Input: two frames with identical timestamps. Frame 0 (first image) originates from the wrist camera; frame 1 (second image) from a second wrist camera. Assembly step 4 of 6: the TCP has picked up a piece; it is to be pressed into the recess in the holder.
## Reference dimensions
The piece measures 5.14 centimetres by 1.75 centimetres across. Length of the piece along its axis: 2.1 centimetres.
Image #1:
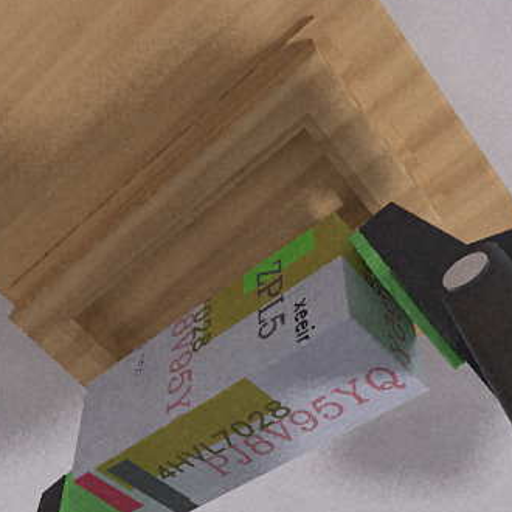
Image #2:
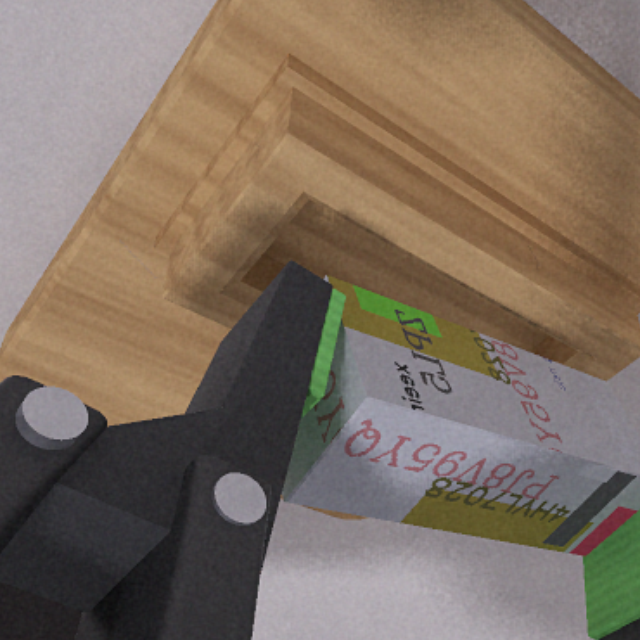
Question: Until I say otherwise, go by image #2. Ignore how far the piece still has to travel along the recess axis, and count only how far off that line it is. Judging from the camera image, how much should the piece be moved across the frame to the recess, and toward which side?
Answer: 4 mm toward the left
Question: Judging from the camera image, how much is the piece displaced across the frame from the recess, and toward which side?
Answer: 4 mm toward the right
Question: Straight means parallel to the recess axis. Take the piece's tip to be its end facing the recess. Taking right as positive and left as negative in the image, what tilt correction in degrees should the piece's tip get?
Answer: 13.8°
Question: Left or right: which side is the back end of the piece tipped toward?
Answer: Right
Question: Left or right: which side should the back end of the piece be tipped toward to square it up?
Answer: Left
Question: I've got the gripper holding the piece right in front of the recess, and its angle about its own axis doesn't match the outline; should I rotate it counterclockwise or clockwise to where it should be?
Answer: Rotate it 1.6° clockwise.
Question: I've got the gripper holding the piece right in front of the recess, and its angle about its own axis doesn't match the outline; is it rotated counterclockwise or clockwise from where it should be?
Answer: It's rotated 1.6° counterclockwise from where it should be.
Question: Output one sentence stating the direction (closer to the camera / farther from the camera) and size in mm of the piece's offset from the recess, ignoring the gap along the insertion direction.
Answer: The piece is 4 mm closer to the camera.
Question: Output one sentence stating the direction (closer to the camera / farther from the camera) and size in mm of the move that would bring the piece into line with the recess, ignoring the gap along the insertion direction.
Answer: Move it 4 mm farther from the camera.
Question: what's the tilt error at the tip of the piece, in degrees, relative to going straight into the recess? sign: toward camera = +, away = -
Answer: -3.0°
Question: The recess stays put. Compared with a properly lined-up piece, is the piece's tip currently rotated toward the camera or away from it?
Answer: The tip is rotated 3.0° away from the camera.
